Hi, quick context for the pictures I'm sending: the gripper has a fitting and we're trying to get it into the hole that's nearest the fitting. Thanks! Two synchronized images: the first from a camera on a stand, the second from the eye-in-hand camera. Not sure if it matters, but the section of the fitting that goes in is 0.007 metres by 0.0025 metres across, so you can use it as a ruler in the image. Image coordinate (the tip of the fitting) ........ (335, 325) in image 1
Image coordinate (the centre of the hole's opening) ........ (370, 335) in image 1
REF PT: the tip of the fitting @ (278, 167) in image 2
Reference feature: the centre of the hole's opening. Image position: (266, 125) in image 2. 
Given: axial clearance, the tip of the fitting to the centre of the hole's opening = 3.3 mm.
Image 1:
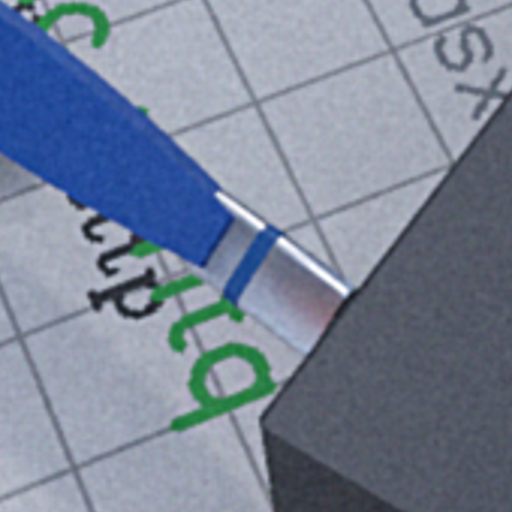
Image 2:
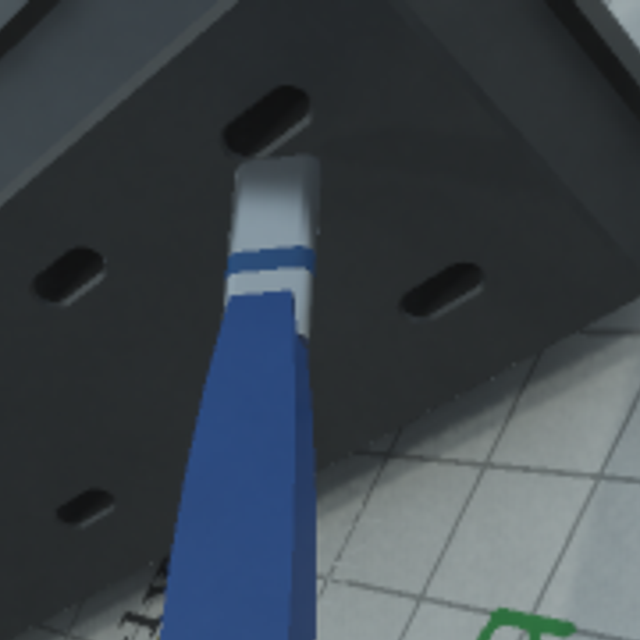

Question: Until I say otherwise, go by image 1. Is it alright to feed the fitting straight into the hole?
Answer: Not yet. Swing the fitting's back end 5 deg down in the image and 12 deg toward the camera, pivoting on its leading end. Twist it 29 deg counterclockwise, as seen from its back end. Move the fitting 0.7 mm up in the image and 1.5 mm toward the camera. Then guide it straight in.
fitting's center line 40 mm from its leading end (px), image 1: (6, 81)
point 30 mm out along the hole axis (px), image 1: (62, 155)
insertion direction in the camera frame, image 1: [0.85, 0.44, -0.29]
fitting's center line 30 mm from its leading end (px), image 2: (249, 522)
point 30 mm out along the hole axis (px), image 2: (243, 425)
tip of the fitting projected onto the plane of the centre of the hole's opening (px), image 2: (281, 137)
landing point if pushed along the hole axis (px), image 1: (370, 346)
